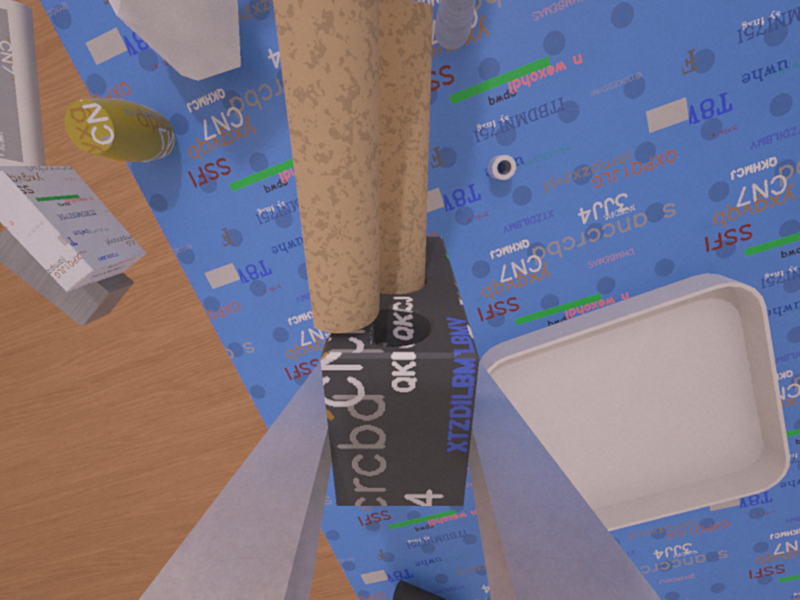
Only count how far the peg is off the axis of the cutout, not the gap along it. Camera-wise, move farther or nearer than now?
Nearer
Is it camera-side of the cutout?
No.
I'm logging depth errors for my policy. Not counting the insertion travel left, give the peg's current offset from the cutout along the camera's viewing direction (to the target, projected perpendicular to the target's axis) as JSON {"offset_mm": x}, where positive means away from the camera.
{"offset_mm": 1.6}
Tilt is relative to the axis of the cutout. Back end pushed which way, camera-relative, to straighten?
Away from the camera.
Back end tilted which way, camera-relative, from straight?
Toward the camera.
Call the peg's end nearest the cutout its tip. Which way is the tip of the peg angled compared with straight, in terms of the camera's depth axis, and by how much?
Away from the camera, 9.0°
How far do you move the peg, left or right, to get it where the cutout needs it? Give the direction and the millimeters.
15.0 mm right
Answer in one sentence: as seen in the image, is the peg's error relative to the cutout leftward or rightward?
Its error is leftward.
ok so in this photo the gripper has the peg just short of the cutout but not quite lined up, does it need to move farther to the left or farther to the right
farther to the right
